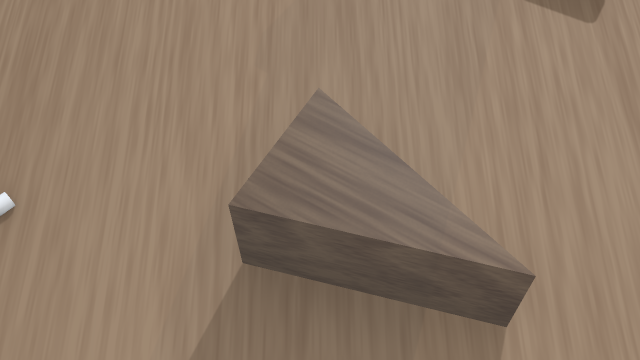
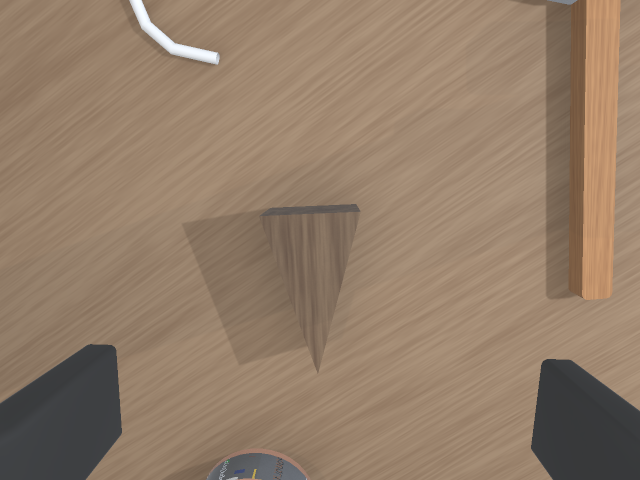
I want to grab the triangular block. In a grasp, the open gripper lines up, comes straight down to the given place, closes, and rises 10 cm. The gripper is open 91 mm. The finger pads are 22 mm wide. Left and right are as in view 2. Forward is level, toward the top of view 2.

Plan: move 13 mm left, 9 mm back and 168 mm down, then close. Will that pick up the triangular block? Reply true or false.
true

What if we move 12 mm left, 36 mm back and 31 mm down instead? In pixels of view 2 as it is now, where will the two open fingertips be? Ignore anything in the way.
[140, 444] and [437, 455]

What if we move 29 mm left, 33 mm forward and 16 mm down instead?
[23, 233] and [394, 243]

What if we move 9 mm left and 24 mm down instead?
[130, 345] and [461, 356]

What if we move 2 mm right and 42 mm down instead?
[191, 322] and [479, 331]
